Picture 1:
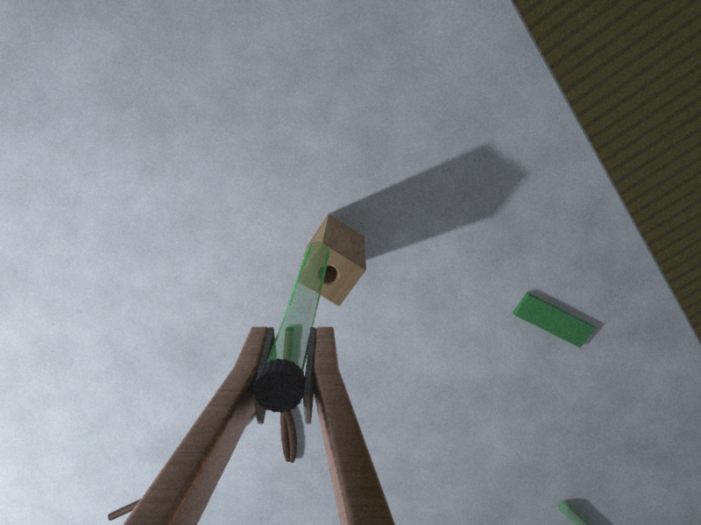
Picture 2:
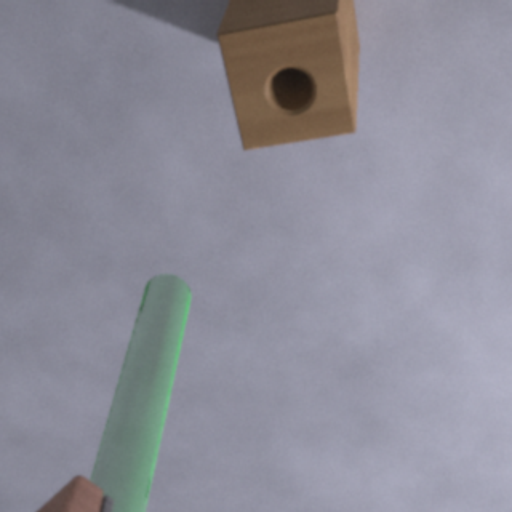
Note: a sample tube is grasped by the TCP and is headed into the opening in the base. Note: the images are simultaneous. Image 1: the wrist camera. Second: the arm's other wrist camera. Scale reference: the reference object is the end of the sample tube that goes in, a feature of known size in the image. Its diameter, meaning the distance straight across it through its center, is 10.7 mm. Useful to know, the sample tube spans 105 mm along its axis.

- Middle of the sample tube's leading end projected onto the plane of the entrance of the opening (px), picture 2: (204, 178)
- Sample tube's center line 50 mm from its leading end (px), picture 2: (131, 440)
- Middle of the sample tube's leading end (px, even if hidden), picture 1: (318, 251)
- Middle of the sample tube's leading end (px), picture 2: (168, 291)
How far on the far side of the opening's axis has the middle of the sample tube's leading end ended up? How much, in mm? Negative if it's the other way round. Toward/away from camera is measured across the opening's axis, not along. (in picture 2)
30
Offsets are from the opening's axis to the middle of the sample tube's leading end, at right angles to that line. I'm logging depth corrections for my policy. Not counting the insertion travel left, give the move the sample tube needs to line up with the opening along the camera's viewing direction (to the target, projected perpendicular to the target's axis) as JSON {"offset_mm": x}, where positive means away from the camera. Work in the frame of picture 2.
{"offset_mm": -30}
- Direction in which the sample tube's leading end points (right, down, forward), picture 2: [0.09, -0.63, 0.77]
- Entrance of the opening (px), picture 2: (290, 90)
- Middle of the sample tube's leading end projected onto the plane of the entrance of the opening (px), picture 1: (325, 219)
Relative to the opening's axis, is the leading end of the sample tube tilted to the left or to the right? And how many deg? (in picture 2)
Left, 2.0°
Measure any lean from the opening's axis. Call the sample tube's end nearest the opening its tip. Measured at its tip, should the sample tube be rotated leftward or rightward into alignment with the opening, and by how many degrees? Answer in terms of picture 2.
Rightward, 2.0°
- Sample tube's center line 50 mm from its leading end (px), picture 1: (304, 299)
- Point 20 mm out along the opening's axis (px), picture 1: (326, 287)
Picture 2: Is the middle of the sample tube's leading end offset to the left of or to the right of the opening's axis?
Left
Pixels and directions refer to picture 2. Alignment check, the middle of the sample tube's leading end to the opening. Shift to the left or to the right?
Right
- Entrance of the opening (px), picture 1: (328, 274)
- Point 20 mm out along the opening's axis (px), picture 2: (284, 122)
